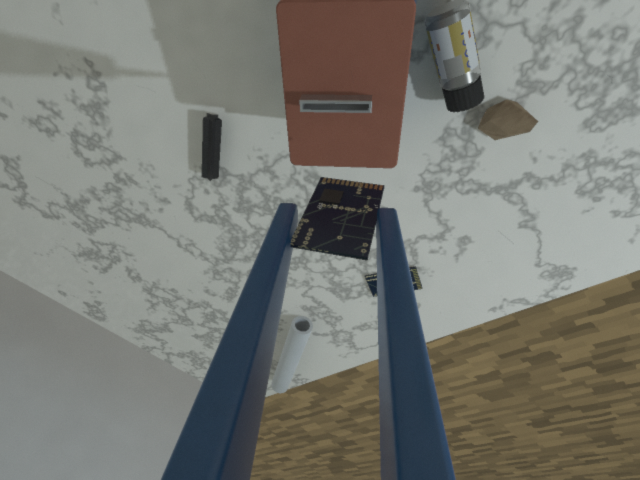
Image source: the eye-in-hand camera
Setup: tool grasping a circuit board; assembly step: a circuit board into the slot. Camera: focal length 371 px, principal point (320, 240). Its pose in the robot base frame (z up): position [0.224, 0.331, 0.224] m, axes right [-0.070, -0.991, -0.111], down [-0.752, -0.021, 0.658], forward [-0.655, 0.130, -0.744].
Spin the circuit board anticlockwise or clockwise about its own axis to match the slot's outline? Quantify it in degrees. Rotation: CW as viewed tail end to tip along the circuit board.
anticlockwise, 1°
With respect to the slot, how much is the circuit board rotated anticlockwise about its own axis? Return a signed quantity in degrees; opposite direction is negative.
-1
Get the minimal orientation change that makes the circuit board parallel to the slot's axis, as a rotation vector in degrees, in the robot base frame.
[8, 0, 0]
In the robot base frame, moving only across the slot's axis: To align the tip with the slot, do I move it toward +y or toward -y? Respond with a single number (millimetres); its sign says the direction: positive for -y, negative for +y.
-8
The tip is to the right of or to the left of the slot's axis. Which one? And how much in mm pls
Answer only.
right, 11 mm
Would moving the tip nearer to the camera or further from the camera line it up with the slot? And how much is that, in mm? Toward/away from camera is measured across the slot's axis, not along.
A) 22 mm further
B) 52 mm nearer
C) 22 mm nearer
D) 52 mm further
C
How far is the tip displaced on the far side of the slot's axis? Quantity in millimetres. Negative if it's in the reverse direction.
22
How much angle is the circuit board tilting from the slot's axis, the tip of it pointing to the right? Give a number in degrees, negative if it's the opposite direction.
8
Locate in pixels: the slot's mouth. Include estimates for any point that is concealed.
(335, 106)
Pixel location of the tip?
(352, 182)
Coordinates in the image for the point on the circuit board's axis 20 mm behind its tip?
(342, 210)
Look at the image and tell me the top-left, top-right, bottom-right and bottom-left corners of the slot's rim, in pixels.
(302, 103), (368, 104), (368, 110), (302, 109)
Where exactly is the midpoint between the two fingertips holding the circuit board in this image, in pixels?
(337, 214)
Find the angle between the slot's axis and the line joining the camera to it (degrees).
22°
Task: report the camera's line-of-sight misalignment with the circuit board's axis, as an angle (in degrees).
34°
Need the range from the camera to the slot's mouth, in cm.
16.9 cm
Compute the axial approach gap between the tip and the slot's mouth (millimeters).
22 mm
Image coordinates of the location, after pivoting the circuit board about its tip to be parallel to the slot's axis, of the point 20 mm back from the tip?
(349, 210)
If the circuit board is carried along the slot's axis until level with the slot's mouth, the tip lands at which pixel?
(354, 156)
